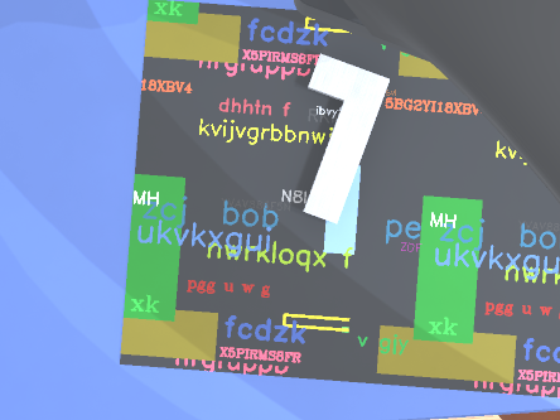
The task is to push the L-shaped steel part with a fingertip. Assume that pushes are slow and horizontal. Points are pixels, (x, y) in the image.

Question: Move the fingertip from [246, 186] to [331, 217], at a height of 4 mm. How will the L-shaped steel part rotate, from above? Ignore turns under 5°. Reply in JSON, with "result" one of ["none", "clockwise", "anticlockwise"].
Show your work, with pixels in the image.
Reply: In the image, it goes mostly right.
The center of mass is at [343, 131].
The push's line passes below the center of mass.
Pushing right, below the center of mass, turns it counterclockwise.
Answer: {"result": "anticlockwise"}
